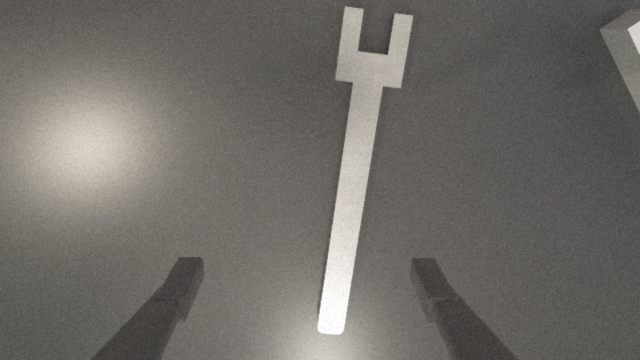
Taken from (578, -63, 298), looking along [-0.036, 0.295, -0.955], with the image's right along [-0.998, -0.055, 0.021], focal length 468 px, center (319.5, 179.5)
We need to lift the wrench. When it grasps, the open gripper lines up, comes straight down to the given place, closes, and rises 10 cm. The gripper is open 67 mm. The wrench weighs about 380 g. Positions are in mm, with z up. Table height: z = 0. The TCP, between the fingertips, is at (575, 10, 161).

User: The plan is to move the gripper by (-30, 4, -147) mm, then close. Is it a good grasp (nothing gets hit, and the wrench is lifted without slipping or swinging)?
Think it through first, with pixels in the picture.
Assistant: Open fingertips: (302, 164) and (408, 165)
Their height above the table: 14 mm
Way in: clear.
Between the pads: nothing. They close 3 mm short of it.
Answer: No
